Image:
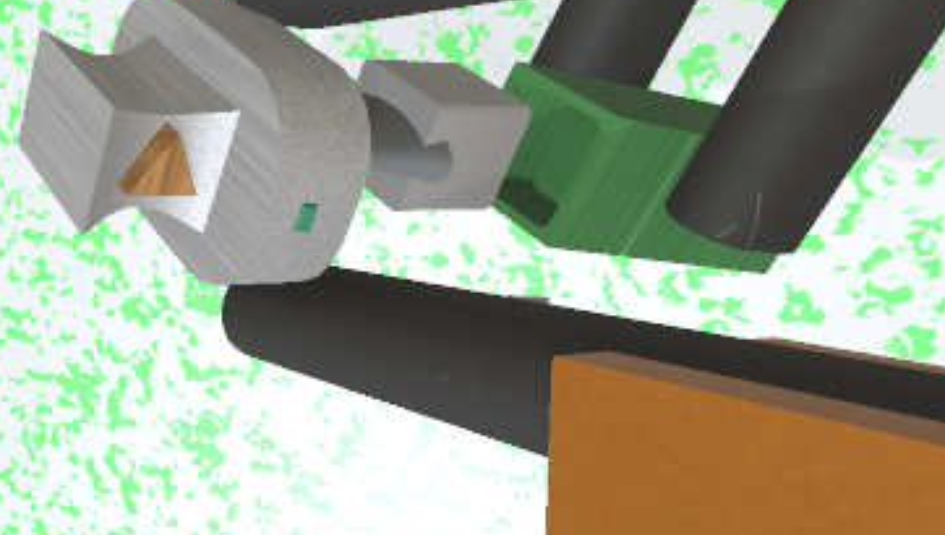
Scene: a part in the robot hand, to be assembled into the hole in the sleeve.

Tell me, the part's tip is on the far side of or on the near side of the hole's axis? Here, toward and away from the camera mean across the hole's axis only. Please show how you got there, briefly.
Tip at (473, 135), hole at (531, 151)
Gap along the axis ≈ 8.0 mm
Pushed straight in, it lands at (518, 143)
Its miss has a component of 14.6 px to the far side
Scale that way ≈ 6.09 px/mm
Offset = 14.6 / 6.09 = 2.4 mm
Answer: Far side

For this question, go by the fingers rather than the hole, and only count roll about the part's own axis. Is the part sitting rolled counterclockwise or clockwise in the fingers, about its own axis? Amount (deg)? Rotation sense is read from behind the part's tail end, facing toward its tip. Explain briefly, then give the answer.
Across its tip, its midline runs from (453, 182) to (494, 86)
Square in the fingers, that would run from (472, 189) to (475, 81)
So it's rolled about 27° clockwise
Answer: 27 deg clockwise

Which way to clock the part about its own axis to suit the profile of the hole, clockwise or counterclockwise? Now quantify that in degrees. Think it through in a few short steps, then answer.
Across its tip, its midline runs from (453, 182) to (494, 86)
Matched to the hole, that would run from (454, 182) to (494, 85)
So it's rolled about 1° clockwise
Answer: 1 deg counterclockwise

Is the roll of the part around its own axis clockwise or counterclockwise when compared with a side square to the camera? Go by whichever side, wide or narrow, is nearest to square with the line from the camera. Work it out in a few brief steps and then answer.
Across its tip, its midline runs from (453, 182) to (494, 86)
Square to the camera, that would run from (471, 189) to (476, 81)
So it's rolled about 26° clockwise
Answer: Clockwise

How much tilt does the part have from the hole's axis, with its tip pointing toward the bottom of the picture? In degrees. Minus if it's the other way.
-7

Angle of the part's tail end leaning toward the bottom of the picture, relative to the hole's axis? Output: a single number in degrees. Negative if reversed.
+7
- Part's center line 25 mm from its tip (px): (318, 132)
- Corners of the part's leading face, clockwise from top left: (458, 64), (534, 110), (490, 209), (420, 157)
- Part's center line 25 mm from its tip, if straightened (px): (321, 109)
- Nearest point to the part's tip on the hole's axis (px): (486, 143)
